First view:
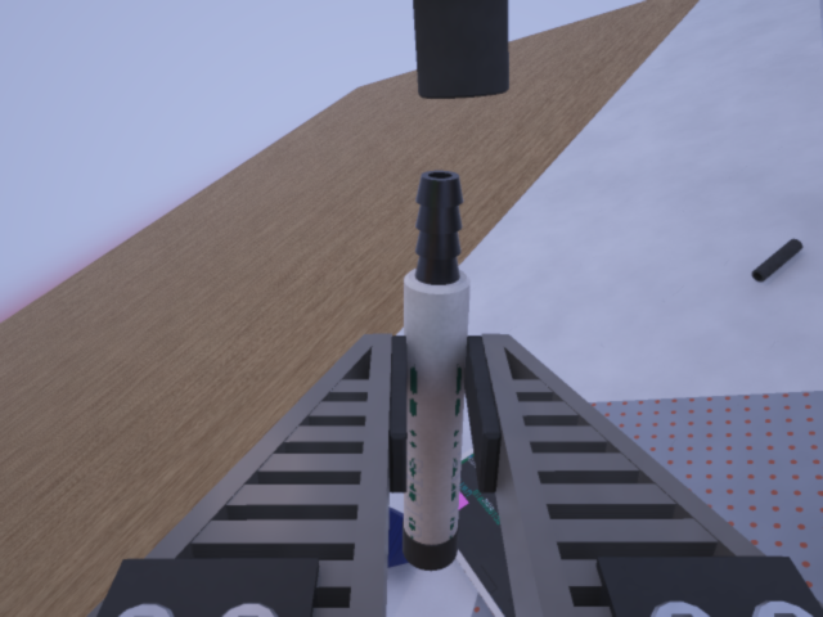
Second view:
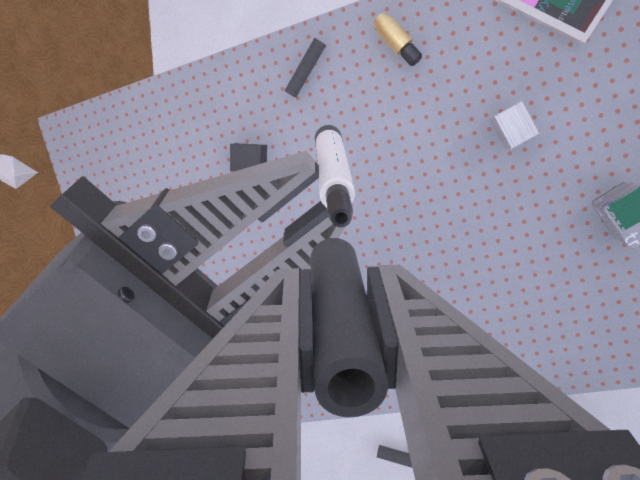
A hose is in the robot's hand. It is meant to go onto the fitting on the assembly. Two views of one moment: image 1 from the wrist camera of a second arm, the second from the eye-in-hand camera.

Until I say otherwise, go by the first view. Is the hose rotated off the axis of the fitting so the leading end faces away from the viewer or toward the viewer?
Toward

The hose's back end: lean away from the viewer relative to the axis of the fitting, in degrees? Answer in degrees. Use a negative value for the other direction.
3

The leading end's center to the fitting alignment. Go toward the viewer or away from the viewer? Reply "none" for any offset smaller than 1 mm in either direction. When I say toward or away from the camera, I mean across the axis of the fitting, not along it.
Away

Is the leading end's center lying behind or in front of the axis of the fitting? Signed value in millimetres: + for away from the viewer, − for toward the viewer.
-5

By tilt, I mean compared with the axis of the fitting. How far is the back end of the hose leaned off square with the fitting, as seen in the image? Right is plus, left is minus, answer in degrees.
-5°

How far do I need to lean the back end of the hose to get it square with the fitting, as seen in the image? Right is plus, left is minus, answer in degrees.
5°

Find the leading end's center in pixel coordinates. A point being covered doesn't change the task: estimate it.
(463, 94)

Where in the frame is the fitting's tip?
(440, 175)

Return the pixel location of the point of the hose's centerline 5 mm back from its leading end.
(461, 48)

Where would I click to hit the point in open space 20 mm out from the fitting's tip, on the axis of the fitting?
(444, 8)

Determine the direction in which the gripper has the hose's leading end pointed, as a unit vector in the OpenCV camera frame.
[0.07, 0.92, 0.39]

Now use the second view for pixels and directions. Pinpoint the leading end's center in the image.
(333, 258)

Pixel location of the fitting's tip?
(341, 218)

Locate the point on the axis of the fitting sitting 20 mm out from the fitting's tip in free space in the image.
(348, 259)

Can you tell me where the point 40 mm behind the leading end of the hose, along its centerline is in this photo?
(348, 366)

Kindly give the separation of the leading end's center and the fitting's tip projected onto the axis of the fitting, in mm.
11 mm

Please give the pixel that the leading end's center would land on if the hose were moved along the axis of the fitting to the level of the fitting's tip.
(330, 236)

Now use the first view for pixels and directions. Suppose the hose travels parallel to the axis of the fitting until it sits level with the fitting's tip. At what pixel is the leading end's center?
(459, 186)

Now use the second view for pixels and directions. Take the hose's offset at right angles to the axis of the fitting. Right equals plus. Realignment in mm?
3 mm
